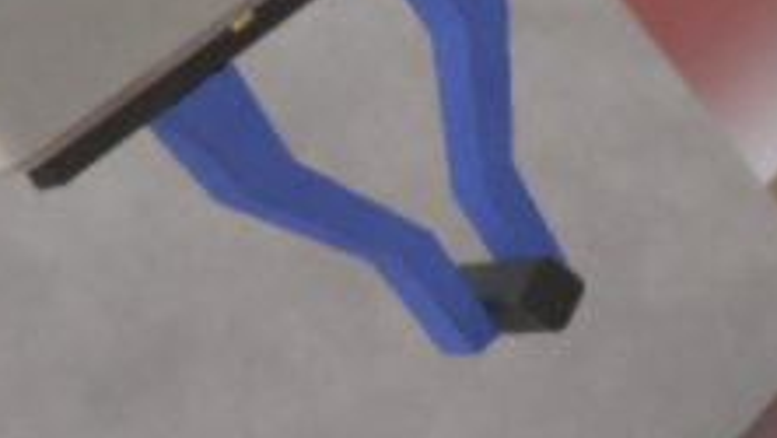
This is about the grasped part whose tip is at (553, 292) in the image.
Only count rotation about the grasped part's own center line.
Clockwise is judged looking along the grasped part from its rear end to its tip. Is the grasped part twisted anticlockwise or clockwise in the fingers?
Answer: Clockwise
